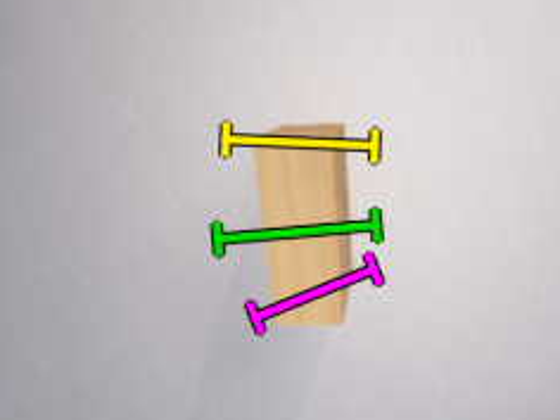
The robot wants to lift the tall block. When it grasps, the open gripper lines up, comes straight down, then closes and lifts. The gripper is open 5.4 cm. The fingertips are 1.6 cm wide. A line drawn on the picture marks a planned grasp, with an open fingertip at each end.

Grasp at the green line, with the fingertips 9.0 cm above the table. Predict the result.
The fingers miss it, and close on air.
